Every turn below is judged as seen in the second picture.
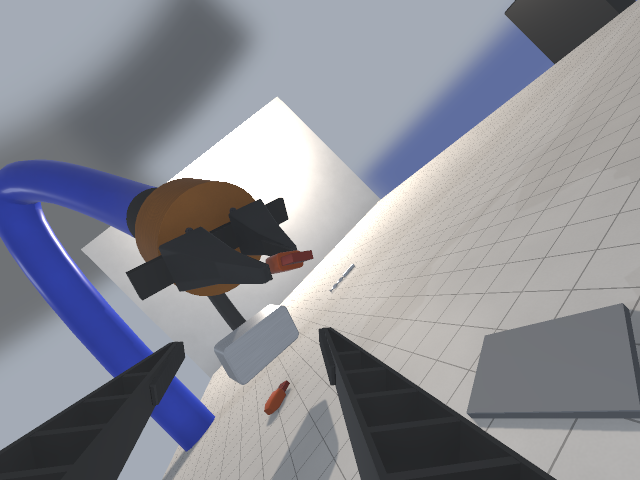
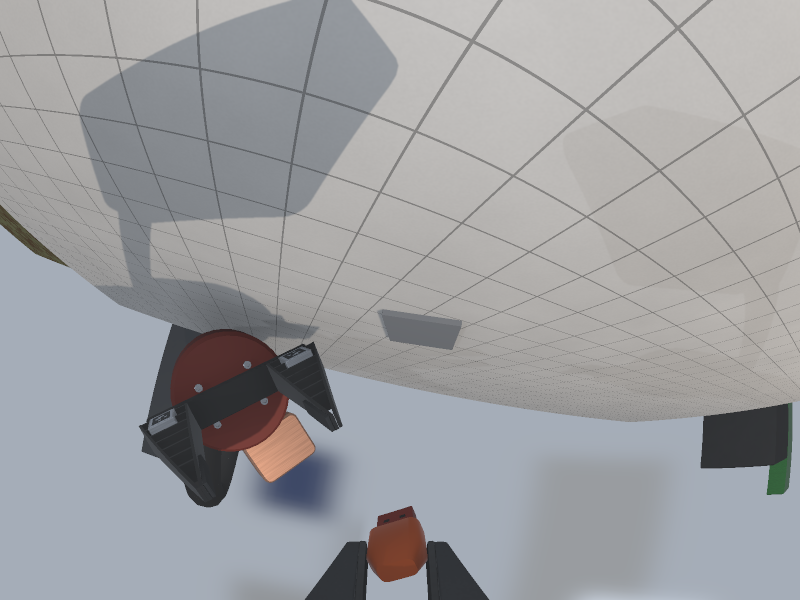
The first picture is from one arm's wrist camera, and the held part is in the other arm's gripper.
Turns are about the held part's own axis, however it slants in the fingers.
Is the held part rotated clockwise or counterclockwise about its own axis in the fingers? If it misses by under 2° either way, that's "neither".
counterclockwise
